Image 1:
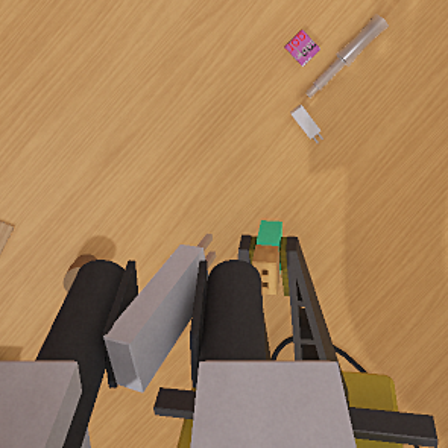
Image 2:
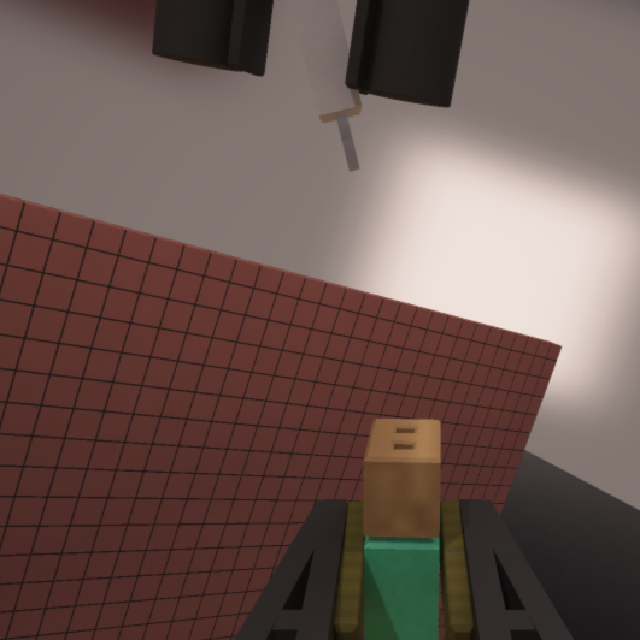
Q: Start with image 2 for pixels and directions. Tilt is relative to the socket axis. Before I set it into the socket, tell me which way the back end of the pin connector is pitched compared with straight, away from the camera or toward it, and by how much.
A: Away from the camera by 1.6°

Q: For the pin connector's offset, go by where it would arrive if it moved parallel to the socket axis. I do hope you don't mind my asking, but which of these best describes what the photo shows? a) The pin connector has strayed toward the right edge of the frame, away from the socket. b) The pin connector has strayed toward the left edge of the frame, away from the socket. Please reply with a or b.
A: b

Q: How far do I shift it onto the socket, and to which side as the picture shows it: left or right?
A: 6 mm to the right

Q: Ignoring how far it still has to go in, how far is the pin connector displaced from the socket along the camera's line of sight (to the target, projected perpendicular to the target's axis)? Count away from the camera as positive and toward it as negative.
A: +35 mm

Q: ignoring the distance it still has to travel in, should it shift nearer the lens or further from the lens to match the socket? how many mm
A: nearer the lens, 35 mm

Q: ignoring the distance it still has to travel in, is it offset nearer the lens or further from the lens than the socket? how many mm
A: further from the lens, 35 mm

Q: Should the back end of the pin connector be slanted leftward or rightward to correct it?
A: It should be slanted rightward.

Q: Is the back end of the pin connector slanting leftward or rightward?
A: It slants leftward.
